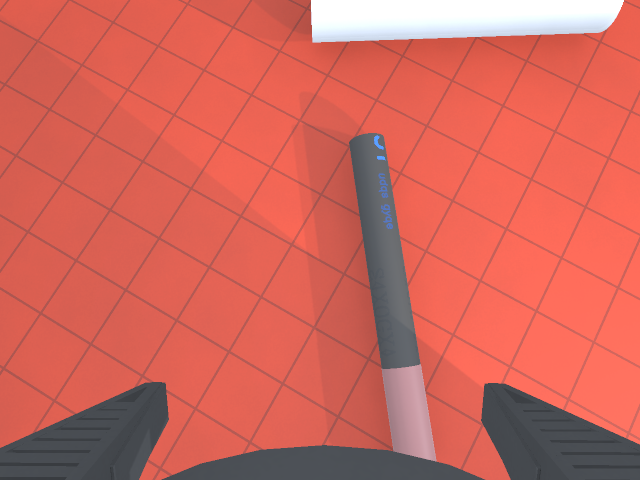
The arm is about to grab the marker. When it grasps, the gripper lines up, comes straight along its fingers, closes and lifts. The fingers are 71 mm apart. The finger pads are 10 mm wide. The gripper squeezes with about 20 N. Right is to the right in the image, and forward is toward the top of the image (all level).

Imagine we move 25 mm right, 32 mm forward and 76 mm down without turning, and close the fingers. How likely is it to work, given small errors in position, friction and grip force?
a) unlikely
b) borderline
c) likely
a
